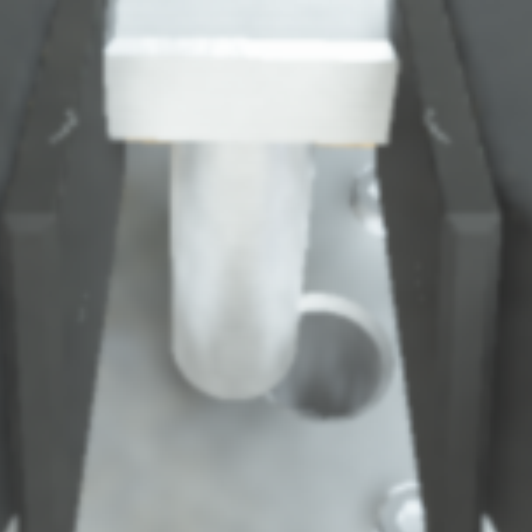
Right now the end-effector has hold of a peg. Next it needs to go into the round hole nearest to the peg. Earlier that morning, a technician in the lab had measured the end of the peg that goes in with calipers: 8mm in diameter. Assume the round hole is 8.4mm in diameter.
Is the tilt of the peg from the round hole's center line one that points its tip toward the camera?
no
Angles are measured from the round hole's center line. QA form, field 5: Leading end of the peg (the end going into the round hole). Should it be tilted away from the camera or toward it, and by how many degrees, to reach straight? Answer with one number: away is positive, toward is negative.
-4°
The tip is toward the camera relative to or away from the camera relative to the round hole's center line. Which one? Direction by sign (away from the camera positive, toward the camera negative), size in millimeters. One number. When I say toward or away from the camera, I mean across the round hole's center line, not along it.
-2.1
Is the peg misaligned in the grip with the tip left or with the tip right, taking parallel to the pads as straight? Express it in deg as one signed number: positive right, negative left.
-2
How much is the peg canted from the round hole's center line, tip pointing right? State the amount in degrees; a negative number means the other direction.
1
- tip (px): (234, 342)
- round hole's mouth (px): (321, 357)
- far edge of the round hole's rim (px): (327, 304)
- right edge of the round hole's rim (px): (383, 366)
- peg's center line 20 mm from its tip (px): (242, 170)
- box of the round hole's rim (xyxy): [260, 303, 383, 412]
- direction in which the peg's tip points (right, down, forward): [-0.03, 0.68, 0.73]
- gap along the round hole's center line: 3.5 mm
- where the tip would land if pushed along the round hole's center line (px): (231, 371)
